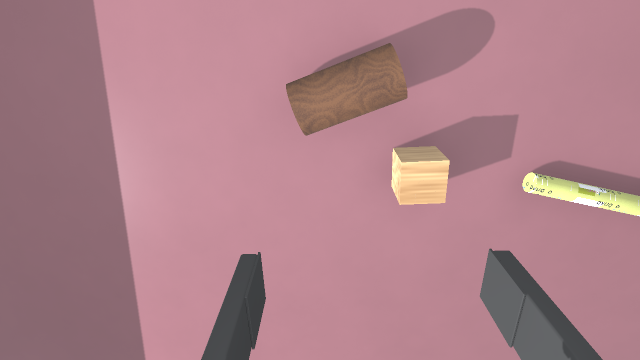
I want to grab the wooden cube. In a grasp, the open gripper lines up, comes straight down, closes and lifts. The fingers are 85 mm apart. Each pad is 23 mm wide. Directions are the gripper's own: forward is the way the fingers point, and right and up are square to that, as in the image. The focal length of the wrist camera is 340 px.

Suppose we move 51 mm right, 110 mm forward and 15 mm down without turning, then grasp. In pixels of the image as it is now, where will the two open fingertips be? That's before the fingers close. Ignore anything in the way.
(364, 190) and (486, 188)

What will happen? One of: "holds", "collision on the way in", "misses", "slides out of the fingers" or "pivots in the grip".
misses
